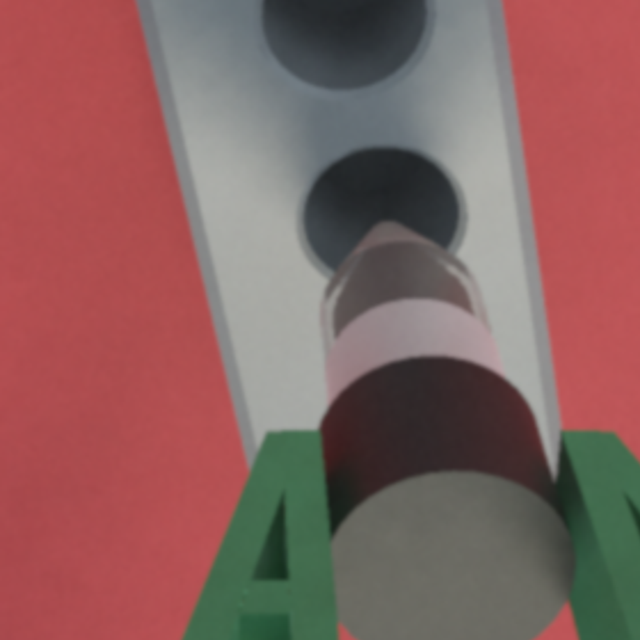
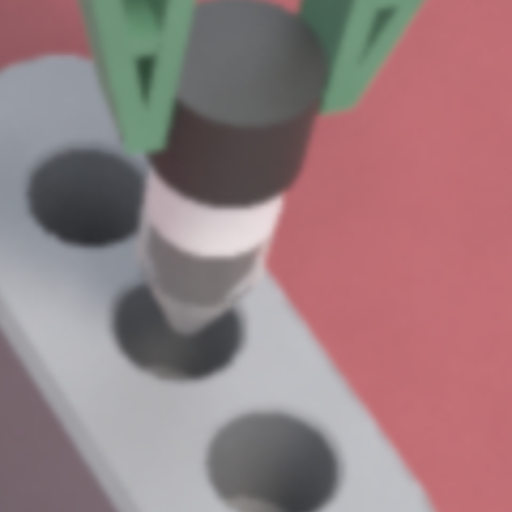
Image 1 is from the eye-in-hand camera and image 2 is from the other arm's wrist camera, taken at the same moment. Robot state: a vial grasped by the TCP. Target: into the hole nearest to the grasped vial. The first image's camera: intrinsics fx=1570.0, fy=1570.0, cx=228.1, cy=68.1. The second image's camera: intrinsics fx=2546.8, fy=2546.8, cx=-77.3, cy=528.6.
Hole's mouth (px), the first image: (381, 220)
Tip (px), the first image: (387, 237)
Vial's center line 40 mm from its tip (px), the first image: (448, 569)
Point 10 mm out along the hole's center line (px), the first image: (393, 283)
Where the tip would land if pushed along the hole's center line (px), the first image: (386, 229)
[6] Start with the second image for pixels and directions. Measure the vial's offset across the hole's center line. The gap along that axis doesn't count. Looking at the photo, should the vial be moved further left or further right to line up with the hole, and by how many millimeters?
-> Further left, 1 mm
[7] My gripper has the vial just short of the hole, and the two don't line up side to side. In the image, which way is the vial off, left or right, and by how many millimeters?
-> Right, 1 mm
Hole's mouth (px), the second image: (178, 324)
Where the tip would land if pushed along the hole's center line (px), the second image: (184, 329)
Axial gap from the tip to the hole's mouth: 1 mm
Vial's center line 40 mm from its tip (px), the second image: (242, 62)
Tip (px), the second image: (186, 321)
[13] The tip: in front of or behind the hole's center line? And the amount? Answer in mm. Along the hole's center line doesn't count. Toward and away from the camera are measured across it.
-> In front, 1 mm
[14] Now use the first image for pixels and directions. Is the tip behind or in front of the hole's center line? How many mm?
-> Behind, 1 mm
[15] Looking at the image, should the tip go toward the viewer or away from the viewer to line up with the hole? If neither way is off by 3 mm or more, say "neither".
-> neither
